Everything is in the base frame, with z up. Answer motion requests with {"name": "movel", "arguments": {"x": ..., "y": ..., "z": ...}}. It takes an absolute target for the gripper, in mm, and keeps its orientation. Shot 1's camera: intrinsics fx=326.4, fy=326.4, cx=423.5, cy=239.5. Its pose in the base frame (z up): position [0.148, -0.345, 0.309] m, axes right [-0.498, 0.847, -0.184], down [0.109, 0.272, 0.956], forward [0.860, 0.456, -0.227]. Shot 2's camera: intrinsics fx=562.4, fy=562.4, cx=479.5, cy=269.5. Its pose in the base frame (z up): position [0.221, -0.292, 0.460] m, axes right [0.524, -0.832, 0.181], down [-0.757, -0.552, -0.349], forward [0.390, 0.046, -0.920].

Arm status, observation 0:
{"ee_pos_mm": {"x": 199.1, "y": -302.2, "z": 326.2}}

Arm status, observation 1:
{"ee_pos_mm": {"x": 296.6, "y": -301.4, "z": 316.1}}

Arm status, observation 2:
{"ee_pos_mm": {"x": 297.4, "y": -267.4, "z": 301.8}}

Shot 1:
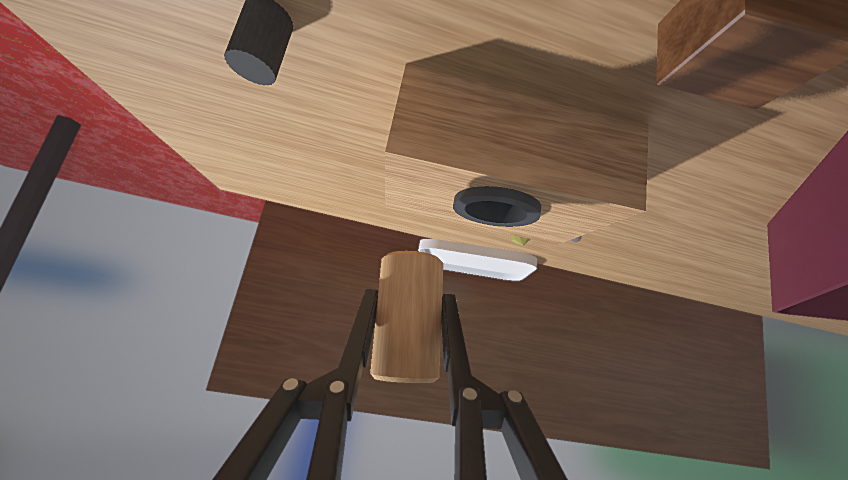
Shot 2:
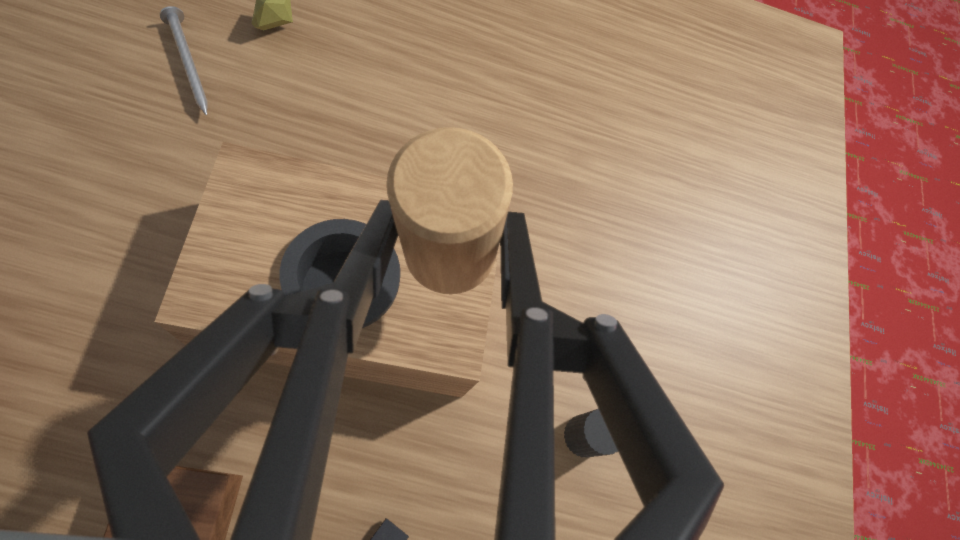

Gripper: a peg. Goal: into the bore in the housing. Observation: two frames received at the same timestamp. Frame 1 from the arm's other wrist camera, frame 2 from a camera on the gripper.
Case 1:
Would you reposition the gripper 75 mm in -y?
{"name": "movel", "arguments": {"x": 297.4, "y": -342.4, "z": 301.8}}
